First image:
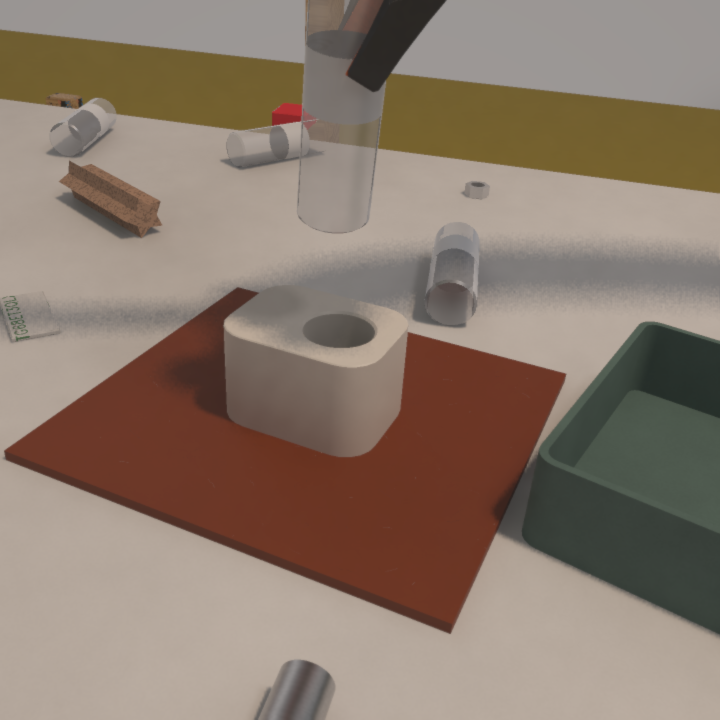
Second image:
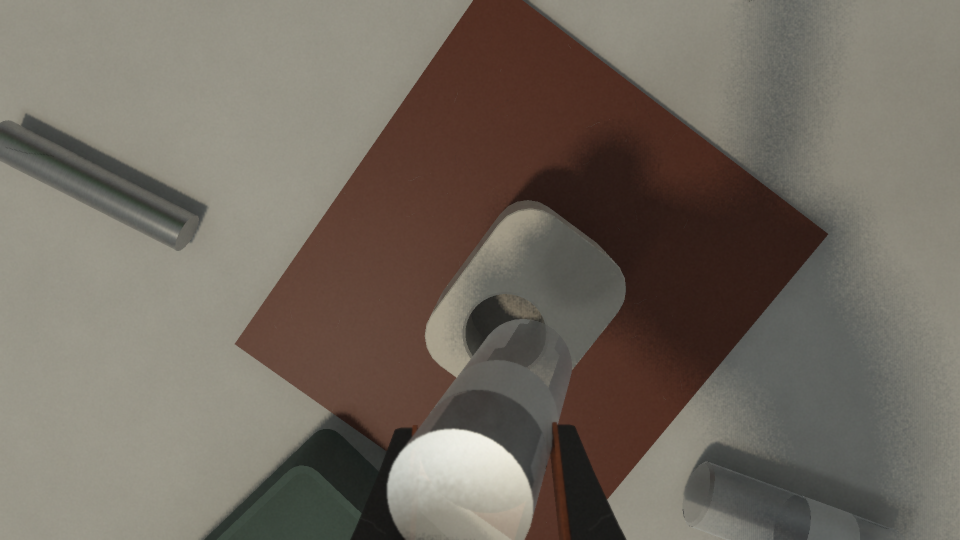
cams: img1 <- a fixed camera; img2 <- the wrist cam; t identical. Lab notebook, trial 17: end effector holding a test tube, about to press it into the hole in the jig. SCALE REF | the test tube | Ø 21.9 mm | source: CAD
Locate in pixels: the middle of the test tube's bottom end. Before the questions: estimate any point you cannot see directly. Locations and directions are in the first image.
(332,216)

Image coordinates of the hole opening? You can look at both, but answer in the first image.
(338,328)

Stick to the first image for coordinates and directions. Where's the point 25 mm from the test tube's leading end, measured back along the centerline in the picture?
(339,138)

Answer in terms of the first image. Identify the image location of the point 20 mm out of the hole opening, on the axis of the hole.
(341,271)

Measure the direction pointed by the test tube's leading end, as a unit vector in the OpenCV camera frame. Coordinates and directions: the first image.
[-0.10, 0.76, 0.64]

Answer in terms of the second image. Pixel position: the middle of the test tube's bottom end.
(525,363)

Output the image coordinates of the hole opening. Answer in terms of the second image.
(505,334)

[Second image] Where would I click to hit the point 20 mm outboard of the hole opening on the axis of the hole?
(505,353)

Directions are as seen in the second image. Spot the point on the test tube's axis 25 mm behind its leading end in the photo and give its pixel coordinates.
(507,399)

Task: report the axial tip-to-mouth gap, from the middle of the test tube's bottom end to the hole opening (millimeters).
36 mm

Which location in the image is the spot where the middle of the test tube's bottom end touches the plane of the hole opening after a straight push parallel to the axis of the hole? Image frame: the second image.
(523,326)

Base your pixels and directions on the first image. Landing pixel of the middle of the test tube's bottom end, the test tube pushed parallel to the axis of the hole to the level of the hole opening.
(328,321)

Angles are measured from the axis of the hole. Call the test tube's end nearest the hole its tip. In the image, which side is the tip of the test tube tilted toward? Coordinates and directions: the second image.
Right

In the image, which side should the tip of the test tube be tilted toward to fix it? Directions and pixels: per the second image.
Left

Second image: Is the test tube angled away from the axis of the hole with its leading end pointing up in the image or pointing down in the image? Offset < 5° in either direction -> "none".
none

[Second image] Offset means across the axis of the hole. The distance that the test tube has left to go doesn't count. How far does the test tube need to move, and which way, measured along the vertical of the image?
2 mm toward the bottom

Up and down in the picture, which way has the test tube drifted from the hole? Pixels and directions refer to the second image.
Up

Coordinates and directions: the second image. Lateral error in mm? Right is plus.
5 mm
